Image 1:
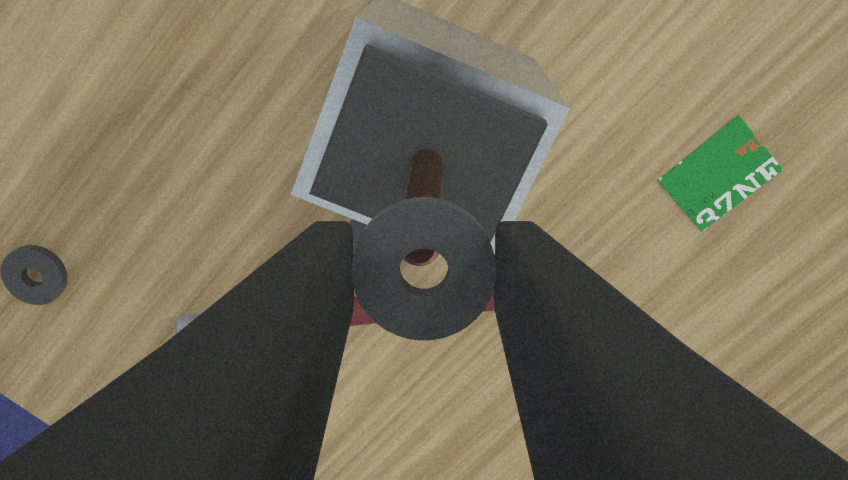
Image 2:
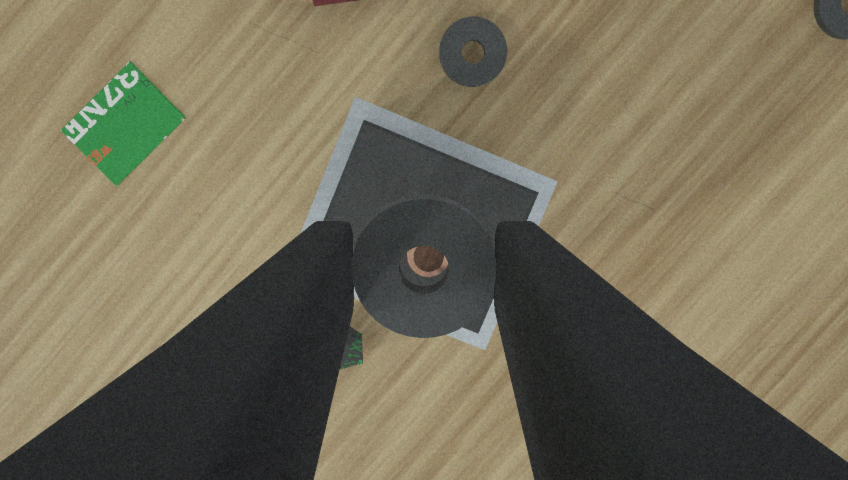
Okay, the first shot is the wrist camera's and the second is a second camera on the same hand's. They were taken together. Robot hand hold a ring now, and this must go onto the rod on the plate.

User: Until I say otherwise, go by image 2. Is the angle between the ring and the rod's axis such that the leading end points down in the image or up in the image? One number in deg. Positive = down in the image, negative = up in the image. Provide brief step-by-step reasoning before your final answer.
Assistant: Leading end at (424, 262)
10 mm back along its center line: (424, 280)
If it were straight, that would be at (425, 272)
The difference has a component of 8.7 px down in the image
At about 6.42 px/mm, that's 8.7 / 6.42 = 1.4 mm
Its tail end leans asin(1.4 / 10) = 8° that way, so its leading end points up in the image
Final answer: -8

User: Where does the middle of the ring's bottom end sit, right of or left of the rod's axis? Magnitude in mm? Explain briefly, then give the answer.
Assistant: Leading end at (424, 262), rod at (428, 256)
Gap along the axis ≈ 7.1 mm
Pushed straight on, it lands at (422, 257)
Its miss has a component of 5.8 px left
Scale that way ≈ 5.68 px/mm
Offset = 5.8 / 5.68 = 1.0 mm
Final answer: Left, 1.0 mm

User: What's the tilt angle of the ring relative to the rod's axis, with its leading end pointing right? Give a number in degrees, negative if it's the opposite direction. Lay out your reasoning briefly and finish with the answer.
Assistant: Leading end at (424, 262)
10 mm back along its center line: (424, 280)
If it were straight, that would be at (425, 272)
The difference has a component of 1.8 px left
At about 6.5 px/mm, that's 1.8 / 6.5 = 0.3 mm
Its tail end leans asin(0.3 / 10) = 2° that way, so its leading end points right
Final answer: 2
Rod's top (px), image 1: (419, 249)
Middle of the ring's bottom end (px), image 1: (423, 265)
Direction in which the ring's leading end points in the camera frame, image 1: [0.00, -0.25, 0.97]
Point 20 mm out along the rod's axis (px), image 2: (433, 275)
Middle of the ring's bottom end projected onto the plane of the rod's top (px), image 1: (425, 248)
